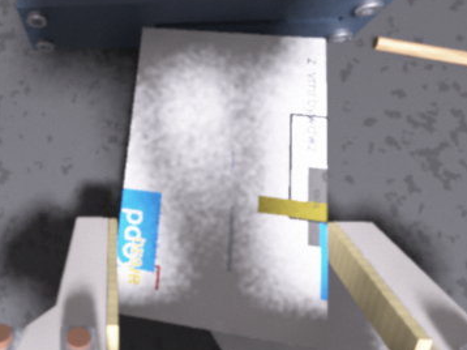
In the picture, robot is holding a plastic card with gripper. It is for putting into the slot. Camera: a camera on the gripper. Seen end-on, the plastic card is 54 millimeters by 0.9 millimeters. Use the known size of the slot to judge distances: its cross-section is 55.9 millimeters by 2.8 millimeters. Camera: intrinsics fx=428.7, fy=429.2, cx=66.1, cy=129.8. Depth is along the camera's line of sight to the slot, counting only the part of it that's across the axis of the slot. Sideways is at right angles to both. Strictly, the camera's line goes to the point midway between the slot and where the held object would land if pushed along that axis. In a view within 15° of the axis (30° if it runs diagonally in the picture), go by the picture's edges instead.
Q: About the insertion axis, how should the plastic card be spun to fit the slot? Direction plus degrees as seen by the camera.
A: CW 2°
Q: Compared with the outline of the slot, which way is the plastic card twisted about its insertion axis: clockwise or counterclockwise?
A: It's twisted counterclockwise.
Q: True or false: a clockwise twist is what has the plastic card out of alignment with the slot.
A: False
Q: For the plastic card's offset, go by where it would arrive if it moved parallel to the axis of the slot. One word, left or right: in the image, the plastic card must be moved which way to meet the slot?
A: right
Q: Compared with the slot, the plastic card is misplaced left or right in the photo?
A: Left
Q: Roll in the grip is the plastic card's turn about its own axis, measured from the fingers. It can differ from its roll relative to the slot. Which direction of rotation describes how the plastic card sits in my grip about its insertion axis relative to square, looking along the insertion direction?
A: Counterclockwise
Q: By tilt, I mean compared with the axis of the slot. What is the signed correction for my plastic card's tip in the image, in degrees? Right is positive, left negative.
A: -7°
